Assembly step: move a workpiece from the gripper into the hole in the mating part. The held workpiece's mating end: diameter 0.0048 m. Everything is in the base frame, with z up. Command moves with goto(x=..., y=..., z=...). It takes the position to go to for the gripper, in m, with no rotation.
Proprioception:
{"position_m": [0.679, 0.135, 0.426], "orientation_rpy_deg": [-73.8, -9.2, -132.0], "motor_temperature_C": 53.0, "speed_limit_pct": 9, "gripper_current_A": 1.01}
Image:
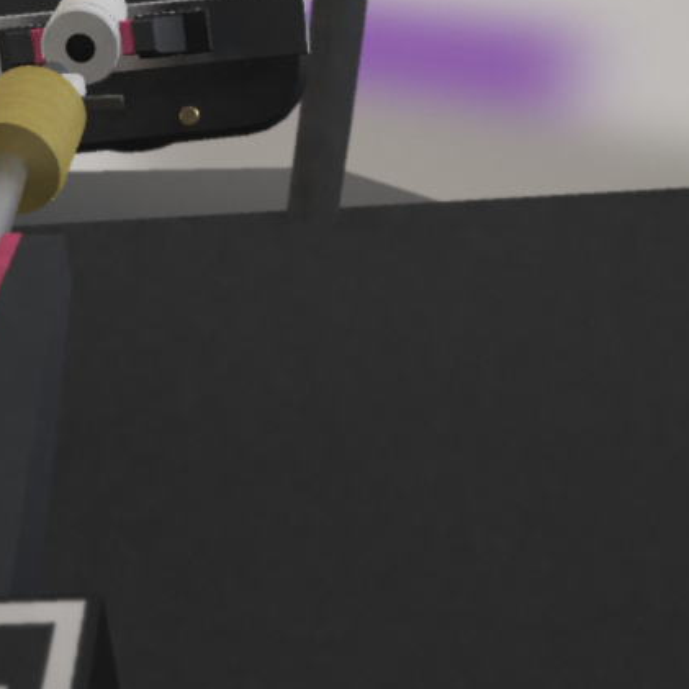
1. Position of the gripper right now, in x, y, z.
[0.679, 0.135, 0.426]

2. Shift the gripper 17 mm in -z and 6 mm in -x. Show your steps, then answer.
Now at [0.679, 0.135, 0.426]
Move by [-0.006, 0.000, -0.017]
x: 0.679 - 0.006 = 0.673
y: 0.135 + 0.000 = 0.135
z: 0.426 - 0.017 = 0.409
=> goto(x=0.673, y=0.135, z=0.409)
